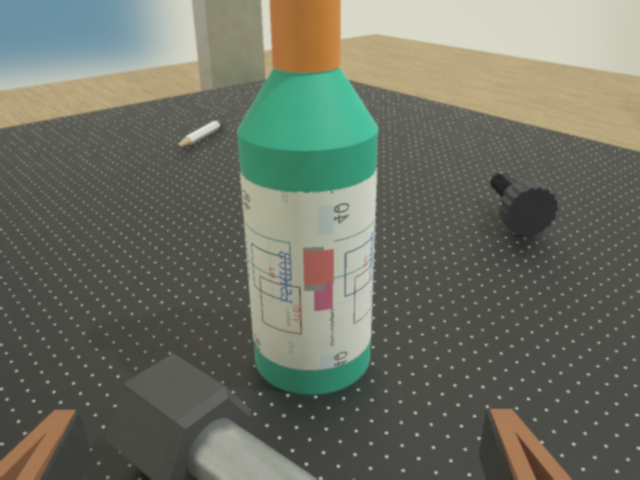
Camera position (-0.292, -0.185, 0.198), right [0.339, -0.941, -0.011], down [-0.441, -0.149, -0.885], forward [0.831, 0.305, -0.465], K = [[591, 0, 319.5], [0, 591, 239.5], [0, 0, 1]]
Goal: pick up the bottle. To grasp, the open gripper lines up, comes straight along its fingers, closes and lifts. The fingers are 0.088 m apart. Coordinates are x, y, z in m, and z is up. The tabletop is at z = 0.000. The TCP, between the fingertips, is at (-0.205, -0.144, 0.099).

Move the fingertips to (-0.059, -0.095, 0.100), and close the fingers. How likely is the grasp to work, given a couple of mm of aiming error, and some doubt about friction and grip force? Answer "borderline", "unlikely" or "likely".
likely

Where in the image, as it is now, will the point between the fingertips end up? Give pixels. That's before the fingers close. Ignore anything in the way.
(309, 174)

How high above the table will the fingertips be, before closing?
0.100 m
